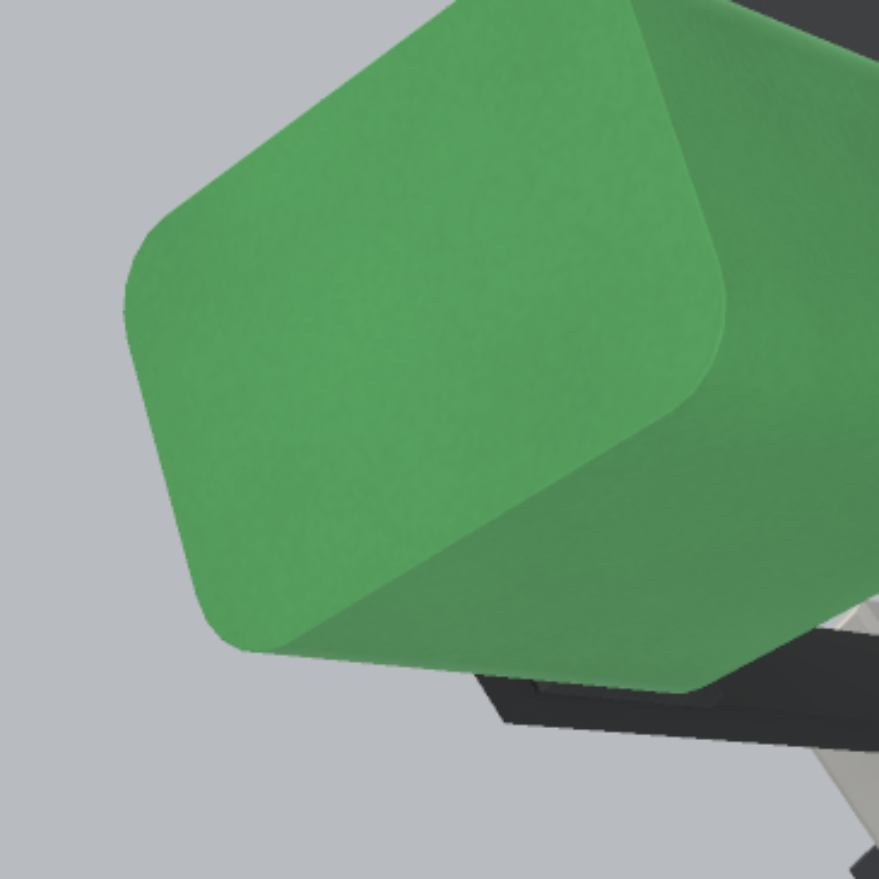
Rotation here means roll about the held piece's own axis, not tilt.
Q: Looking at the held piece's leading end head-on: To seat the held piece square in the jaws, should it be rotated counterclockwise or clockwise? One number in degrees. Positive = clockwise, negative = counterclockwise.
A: -16.9

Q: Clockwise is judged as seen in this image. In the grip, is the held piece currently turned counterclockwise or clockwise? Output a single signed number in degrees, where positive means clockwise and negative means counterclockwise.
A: 16.9

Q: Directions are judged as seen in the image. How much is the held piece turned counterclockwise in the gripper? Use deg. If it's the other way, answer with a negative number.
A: -16.9
